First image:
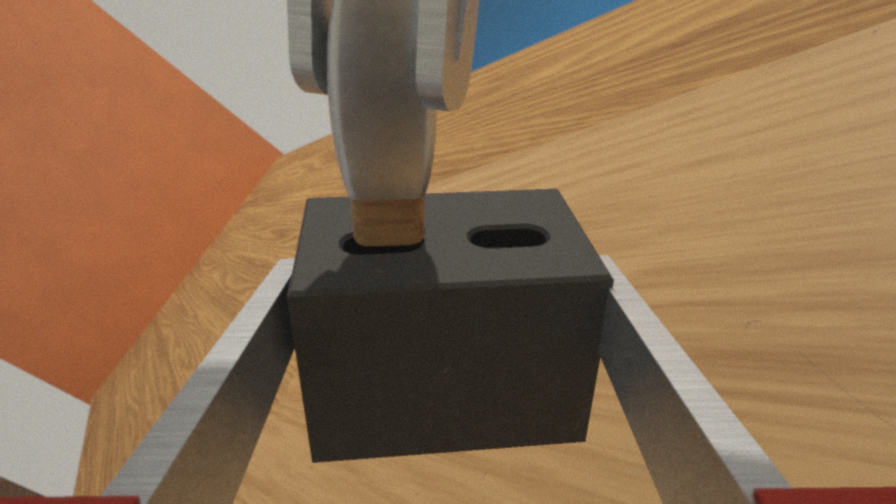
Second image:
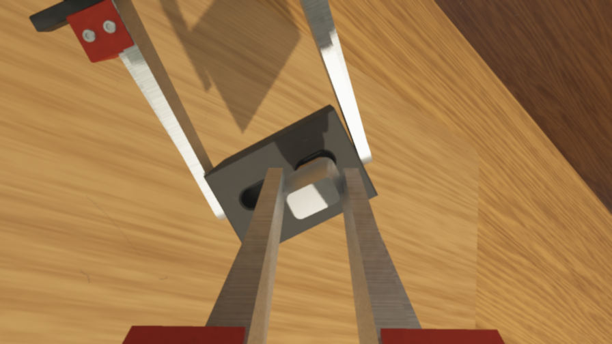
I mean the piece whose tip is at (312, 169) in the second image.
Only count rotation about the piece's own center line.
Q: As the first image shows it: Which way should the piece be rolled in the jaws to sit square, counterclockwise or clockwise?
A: Clockwise
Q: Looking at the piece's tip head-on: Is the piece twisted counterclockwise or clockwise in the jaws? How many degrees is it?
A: Clockwise, 26 deg
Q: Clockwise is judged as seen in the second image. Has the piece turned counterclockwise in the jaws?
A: Yes
